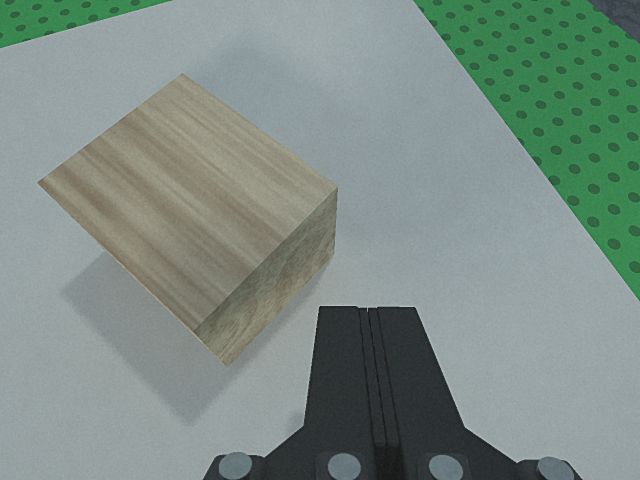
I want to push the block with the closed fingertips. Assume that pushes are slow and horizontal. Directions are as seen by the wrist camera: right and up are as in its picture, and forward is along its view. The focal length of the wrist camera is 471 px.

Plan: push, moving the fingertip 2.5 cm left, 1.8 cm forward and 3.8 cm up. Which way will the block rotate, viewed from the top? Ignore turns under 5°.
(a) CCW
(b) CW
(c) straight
a

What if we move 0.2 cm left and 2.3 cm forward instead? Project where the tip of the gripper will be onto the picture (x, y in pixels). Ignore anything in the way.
(350, 320)

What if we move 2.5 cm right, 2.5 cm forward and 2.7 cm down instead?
(444, 414)

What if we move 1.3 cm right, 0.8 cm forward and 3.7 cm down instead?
(413, 477)

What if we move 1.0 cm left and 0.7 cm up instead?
(324, 308)
